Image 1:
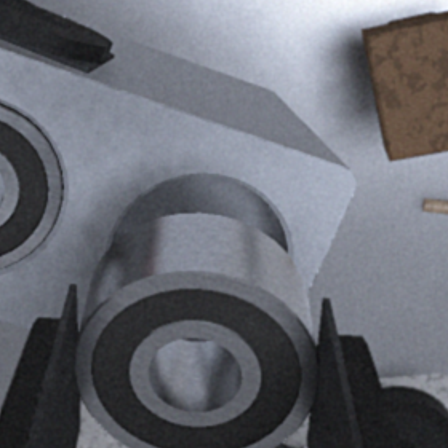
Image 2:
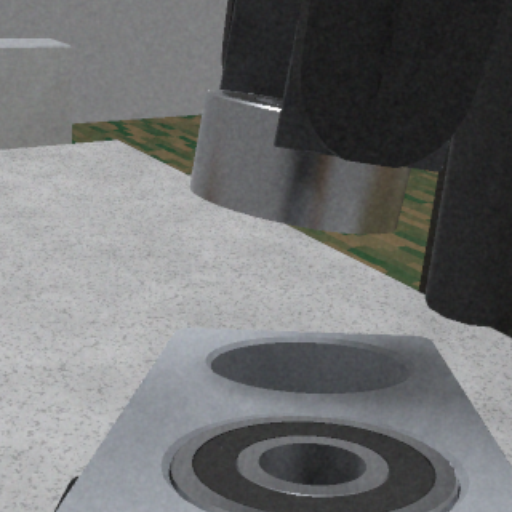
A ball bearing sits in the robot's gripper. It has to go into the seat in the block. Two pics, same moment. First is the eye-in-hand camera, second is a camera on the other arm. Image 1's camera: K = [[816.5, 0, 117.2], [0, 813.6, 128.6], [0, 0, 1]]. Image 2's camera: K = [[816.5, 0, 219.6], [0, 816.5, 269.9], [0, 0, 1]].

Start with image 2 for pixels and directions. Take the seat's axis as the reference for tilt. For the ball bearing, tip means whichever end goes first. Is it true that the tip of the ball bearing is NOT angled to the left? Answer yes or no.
no
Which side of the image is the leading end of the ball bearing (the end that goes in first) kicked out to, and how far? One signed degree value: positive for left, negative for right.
10.1°
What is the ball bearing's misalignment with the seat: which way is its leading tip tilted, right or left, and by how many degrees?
Left, 10.1 degrees
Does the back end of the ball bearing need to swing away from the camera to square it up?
Yes
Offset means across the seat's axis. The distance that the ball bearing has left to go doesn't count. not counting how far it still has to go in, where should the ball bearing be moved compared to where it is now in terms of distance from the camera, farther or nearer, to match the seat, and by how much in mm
farther, 5.3 mm
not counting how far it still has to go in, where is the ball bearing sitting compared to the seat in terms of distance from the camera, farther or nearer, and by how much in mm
nearer, 5.3 mm
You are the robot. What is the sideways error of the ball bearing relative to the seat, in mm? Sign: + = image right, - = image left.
-3.1 mm
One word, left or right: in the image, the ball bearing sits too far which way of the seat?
left
